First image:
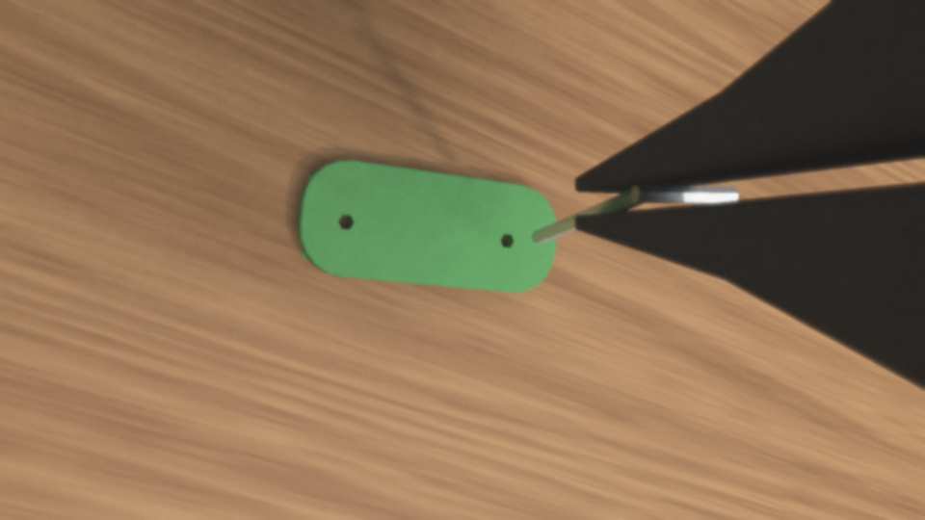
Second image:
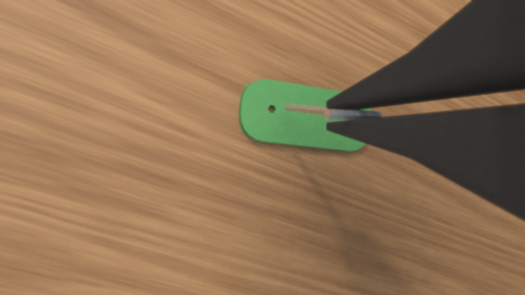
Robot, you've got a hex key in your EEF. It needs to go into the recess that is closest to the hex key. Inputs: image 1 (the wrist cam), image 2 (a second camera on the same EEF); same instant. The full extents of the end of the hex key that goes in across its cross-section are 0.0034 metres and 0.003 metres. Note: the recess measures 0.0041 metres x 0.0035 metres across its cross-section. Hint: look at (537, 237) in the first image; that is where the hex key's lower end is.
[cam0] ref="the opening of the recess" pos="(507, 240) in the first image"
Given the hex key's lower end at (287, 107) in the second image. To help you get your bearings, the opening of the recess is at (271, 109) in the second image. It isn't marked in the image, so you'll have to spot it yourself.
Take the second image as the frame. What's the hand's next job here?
Swing the hex key's rear end 8° toward the top of the picture and 5° nearer to the camera, pivoting on its tip. Roll it 6° clockwise, as seen from its rear end. Then push it straight in.
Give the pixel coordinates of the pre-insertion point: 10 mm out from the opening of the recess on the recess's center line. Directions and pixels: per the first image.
(524, 240)
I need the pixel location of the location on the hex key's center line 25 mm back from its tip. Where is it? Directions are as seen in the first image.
(579, 220)
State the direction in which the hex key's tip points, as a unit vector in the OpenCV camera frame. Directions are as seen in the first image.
[-0.28, 0.12, 0.95]
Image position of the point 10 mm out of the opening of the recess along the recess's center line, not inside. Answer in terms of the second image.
(281, 107)
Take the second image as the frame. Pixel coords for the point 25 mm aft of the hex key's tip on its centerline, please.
(322, 110)
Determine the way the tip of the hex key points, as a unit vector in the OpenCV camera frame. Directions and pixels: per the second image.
[-0.48, -0.12, 0.87]
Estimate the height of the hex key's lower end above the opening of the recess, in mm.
16.8
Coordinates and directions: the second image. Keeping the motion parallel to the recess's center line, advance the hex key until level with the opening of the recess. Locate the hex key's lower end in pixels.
(271, 110)
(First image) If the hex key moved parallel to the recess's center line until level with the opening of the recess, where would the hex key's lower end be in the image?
(507, 239)
